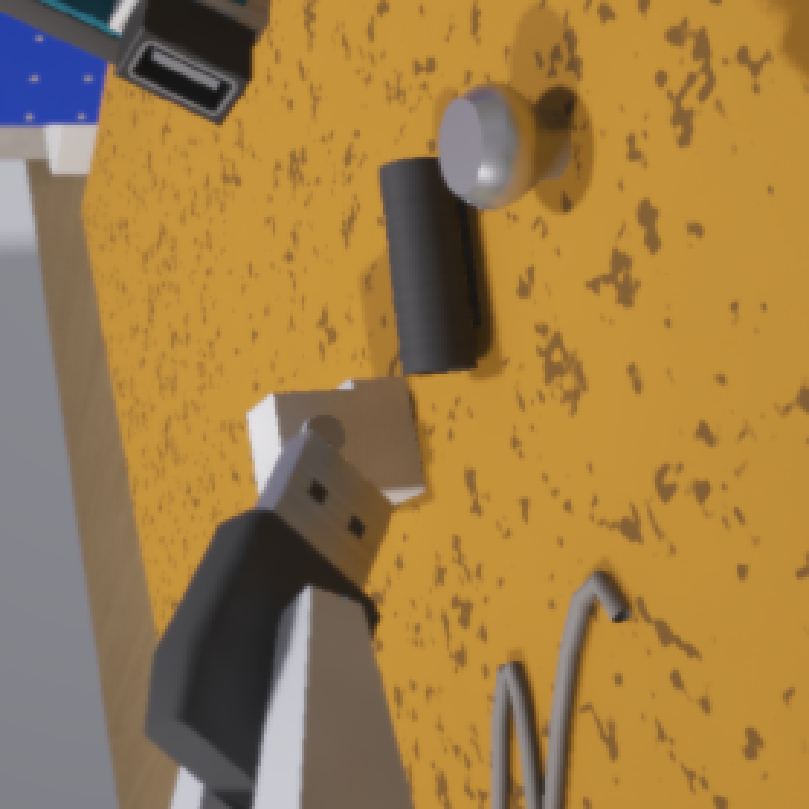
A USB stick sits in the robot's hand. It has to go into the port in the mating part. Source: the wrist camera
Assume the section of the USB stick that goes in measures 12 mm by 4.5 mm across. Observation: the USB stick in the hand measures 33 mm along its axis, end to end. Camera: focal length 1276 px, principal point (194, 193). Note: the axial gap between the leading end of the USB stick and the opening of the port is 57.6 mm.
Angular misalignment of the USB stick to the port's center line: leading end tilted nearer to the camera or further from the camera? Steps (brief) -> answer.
If it were straight, the USB stick would be seen about 50° from end-on
It's seen about 53° from end-on
Its tail end leans 53 - 50 = 3° further from the camera, so its leading end points nearer to the camera
So: nearer
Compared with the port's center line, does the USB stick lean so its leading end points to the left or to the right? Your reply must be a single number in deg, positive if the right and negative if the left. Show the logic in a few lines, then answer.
Leading end at (341, 472)
30 mm back along its center line: (226, 738)
If it were straight, that would be at (352, 760)
The difference has a component of 125.2 px to the left
At about 12.19 px/mm, that's 125.2 / 12.19 = 10.3 mm
Its tail end leans asin(10.3 / 30) = 20° that way, so its leading end points to the right
So: 20
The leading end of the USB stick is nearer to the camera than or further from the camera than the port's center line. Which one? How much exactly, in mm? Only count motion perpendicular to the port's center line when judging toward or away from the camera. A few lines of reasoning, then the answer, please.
Leading end at (341, 472), port at (182, 78)
Gap along the axis ≈ 57.6 mm
Pushed straight in, it lands at (327, 140)
Its miss has a component of 56.7 px further from the camera
Scale that way ≈ 6.23 px/mm
Offset = 56.7 / 6.23 = 9.1 mm
So: further, 9.1 mm
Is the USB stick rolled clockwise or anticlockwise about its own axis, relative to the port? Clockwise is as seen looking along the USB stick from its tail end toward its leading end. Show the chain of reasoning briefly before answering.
Across its leading end, its midline runs from (298, 433) to (382, 511)
Matched to the port, that would run from (292, 438) to (389, 507)
So it's rolled about 11° clockwise
So: clockwise
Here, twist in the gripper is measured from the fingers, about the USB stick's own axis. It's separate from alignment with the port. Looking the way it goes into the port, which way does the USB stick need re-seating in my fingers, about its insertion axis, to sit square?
Counterclockwise
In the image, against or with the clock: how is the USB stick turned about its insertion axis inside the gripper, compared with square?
with the clock
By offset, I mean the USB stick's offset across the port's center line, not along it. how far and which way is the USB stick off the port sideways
19.7 mm right
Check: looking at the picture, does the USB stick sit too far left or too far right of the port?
Too far right
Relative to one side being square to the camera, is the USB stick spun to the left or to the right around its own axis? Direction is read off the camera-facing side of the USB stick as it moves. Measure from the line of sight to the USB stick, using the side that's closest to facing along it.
right
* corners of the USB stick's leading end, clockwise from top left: (284, 440), (313, 426), (397, 504), (367, 517)
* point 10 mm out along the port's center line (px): (177, 121)
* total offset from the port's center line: 21.7 mm
